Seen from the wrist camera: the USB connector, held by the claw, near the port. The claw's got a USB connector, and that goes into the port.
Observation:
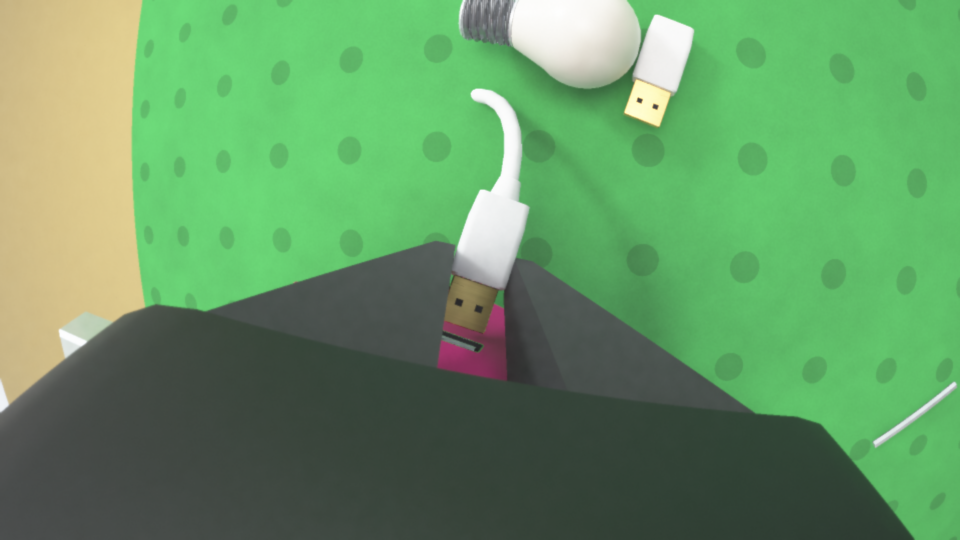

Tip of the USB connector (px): [461, 326]
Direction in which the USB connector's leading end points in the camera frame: [-0.32, 0.94, -0.08]
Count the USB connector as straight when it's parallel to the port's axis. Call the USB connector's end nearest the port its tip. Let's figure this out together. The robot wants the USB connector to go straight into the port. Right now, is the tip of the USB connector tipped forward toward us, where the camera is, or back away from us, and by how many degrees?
Forward toward us, 20.0 degrees.
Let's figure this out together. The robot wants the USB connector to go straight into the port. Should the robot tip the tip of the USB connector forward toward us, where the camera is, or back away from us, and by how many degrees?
Back away from us, 20.0 degrees.
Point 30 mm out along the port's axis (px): [485, 229]
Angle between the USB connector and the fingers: 113.5°
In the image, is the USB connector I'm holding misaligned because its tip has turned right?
No
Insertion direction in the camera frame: [-0.24, 0.93, 0.27]
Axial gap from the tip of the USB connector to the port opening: 4 mm
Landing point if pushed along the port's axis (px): [457, 340]
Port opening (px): [457, 340]
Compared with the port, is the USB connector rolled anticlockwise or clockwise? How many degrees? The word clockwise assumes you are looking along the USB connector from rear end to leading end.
17.2° anticlockwise
